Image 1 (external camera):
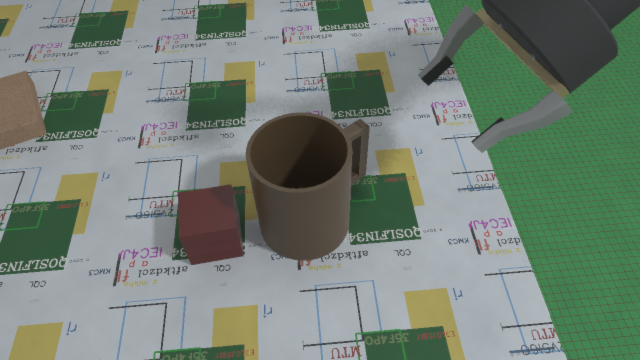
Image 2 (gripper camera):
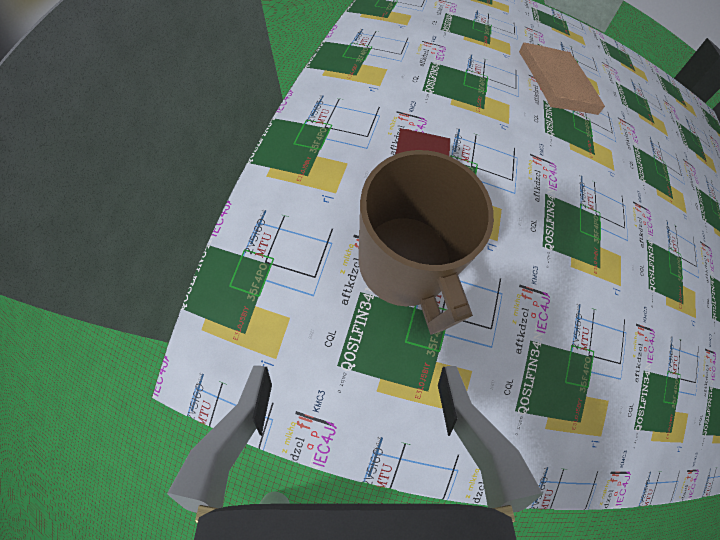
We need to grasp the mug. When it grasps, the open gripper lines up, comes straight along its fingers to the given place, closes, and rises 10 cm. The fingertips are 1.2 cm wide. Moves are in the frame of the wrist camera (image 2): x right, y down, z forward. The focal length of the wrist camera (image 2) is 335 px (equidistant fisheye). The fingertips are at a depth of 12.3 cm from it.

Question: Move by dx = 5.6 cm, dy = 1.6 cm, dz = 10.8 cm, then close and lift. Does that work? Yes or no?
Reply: No
